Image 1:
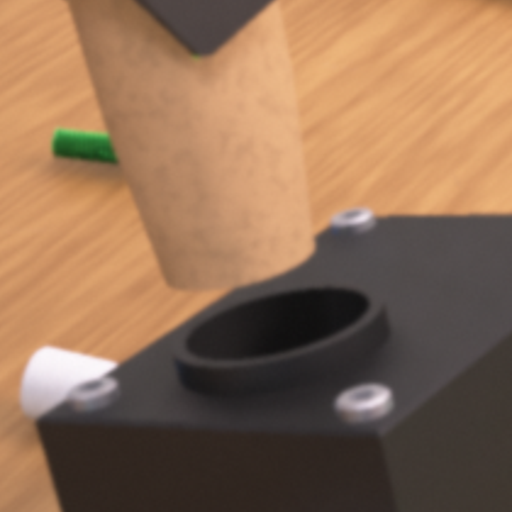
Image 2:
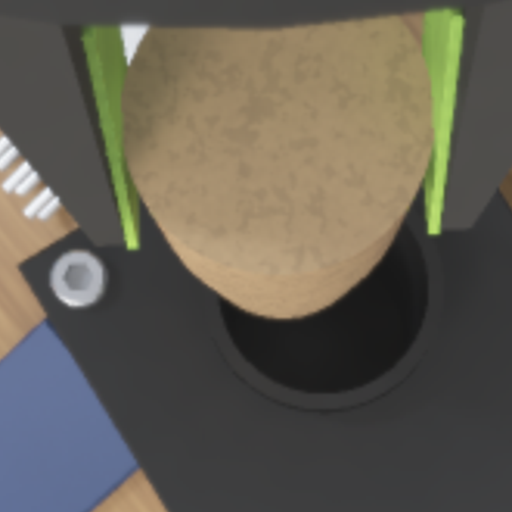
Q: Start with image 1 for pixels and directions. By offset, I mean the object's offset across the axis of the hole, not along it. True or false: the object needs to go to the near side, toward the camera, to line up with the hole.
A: False

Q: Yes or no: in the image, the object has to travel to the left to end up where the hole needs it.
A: No
